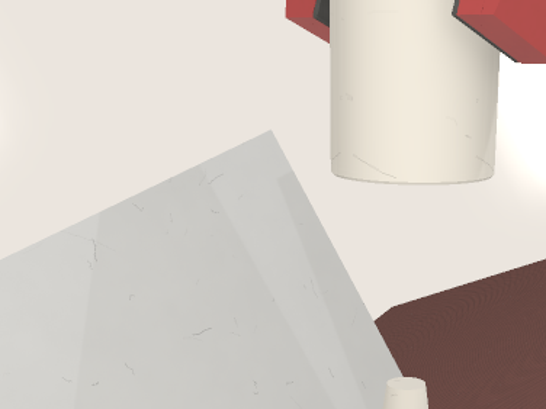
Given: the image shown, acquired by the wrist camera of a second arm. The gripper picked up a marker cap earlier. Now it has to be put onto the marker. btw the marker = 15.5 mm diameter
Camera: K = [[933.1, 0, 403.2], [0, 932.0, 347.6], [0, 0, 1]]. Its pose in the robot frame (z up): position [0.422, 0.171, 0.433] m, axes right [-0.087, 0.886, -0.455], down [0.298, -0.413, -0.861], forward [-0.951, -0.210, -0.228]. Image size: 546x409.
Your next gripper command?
It's lined up and straight, so slide it straight on.
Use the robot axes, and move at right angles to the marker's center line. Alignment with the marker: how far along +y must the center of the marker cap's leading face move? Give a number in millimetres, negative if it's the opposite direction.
-0.2
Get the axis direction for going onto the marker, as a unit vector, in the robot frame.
[0.00, -0.47, -0.88]
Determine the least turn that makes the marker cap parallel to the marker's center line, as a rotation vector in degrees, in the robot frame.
[0, 0, 0]
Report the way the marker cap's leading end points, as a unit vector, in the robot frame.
[0.00, -0.47, -0.88]
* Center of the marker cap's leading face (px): (412, 174)
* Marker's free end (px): (406, 383)
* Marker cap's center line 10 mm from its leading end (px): (414, 81)
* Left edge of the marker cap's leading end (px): (331, 172)
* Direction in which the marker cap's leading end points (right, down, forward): [-0.02, 0.95, 0.30]
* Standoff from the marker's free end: 24.8 mm
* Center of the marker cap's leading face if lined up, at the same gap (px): (410, 174)
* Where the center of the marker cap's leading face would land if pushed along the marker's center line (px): (408, 382)
